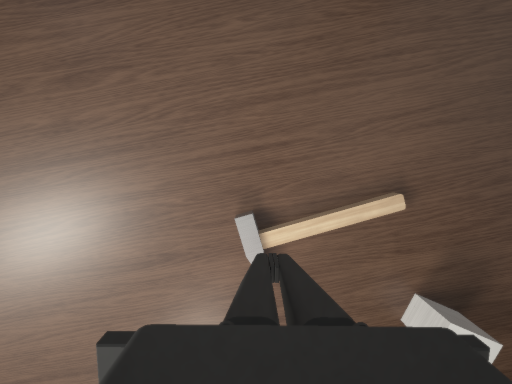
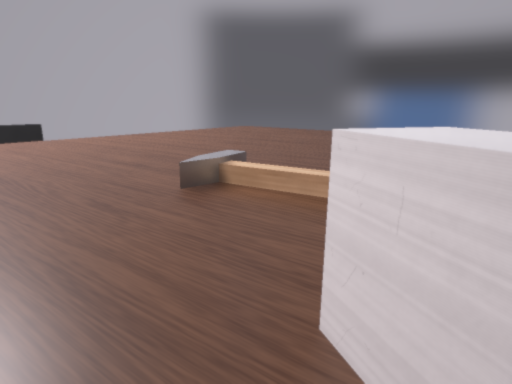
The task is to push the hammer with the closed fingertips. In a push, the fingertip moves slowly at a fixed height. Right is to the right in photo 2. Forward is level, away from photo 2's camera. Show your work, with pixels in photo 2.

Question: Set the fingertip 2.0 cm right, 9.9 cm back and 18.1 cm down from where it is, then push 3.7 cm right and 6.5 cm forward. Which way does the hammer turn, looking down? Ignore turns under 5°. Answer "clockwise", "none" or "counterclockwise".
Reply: Center of mass: [227, 168]
Path: [288, 187] to [321, 171]
Looking along the push, its line passes 8.1 cm right of the center of mass.
Pushing on the right turns it counterclockwise.
Answer: counterclockwise
